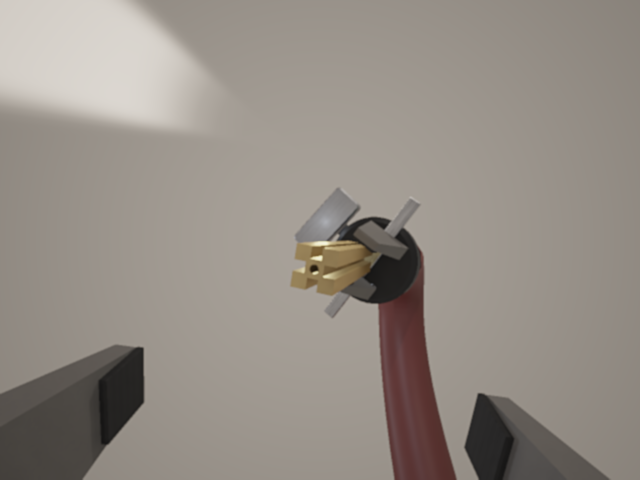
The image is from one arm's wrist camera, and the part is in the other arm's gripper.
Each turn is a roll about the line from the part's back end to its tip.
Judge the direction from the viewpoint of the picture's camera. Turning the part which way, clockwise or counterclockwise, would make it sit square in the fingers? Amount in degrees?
27° clockwise

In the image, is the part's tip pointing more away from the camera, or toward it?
toward

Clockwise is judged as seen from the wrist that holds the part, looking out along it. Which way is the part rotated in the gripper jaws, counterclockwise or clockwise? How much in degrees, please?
27° clockwise
